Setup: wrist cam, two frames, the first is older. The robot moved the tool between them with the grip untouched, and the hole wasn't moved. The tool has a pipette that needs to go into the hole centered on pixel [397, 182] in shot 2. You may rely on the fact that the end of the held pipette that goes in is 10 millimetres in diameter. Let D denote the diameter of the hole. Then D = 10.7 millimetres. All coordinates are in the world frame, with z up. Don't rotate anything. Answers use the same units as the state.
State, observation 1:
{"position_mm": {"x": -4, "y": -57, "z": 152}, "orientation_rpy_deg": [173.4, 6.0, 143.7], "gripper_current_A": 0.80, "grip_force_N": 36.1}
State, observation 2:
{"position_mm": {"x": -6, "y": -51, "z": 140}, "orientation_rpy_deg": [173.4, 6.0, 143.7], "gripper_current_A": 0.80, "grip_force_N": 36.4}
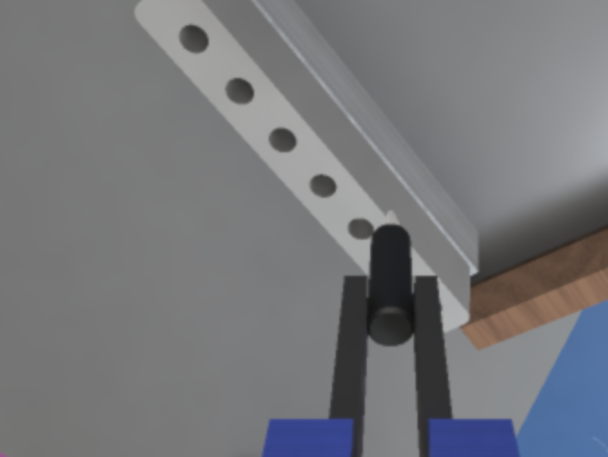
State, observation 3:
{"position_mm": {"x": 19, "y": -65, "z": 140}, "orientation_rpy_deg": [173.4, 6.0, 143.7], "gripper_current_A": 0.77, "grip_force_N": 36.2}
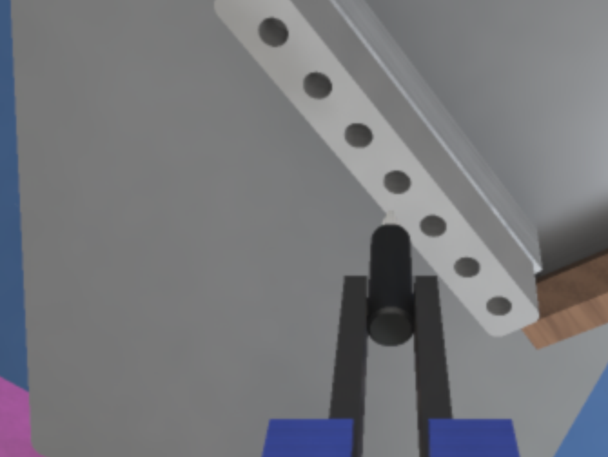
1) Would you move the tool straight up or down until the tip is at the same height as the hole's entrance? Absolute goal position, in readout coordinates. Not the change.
{"x": 19, "y": -65, "z": 114}
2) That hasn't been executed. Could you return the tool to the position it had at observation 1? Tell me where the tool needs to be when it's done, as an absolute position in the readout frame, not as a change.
{"x": -4, "y": -57, "z": 152}
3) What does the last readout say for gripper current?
0.77 A
